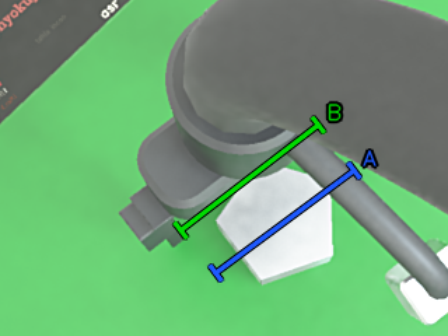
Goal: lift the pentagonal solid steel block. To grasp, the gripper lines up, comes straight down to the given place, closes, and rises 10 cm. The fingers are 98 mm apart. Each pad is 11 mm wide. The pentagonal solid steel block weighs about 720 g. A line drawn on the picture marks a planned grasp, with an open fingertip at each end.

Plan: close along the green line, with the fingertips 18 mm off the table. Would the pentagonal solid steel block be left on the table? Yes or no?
Yes
